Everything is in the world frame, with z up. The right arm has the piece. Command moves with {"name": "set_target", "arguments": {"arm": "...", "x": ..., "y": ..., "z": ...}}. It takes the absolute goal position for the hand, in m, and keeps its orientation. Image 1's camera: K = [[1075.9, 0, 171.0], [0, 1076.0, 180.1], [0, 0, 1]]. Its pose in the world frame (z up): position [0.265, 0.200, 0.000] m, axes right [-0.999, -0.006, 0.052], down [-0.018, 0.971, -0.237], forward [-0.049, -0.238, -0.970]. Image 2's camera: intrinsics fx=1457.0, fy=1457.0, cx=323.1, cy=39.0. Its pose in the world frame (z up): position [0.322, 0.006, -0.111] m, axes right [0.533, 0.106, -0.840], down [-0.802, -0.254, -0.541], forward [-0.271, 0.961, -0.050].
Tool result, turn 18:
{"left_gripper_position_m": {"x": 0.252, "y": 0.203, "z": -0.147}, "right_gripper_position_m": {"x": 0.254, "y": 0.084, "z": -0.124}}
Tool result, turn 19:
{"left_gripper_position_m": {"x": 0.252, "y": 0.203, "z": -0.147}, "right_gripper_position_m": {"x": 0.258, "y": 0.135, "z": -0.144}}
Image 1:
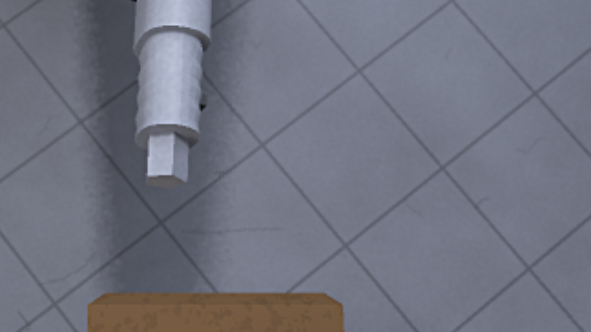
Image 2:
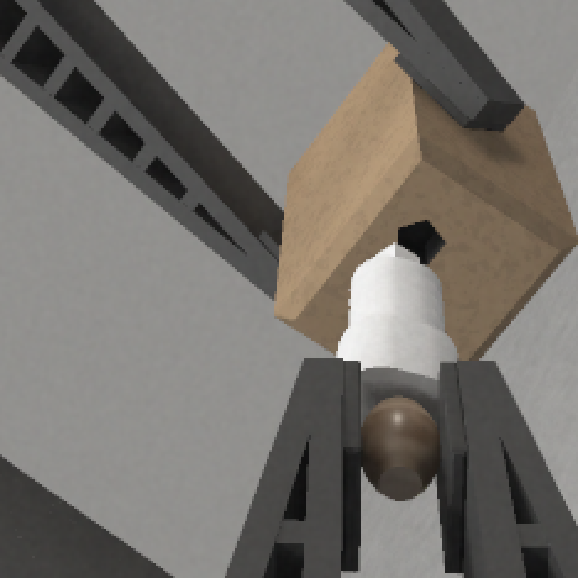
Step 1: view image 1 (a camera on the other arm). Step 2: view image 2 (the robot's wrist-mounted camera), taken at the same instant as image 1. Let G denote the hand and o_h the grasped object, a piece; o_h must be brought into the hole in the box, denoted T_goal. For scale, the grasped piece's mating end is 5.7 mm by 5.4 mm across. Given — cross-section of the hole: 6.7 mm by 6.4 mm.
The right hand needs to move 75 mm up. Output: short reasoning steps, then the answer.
Now at {"x": 0.258, "y": 0.135, "z": -0.144}
Move by {"x": 0.000, "y": 0.000, "z": 0.075}
x: 0.258 + 0.000 = 0.258
y: 0.135 + 0.000 = 0.135
z: -0.144 + 0.075 = -0.069
=> {"name": "set_target", "arguments": {"arm": "right", "x": 0.258, "y": 0.135, "z": -0.069}}
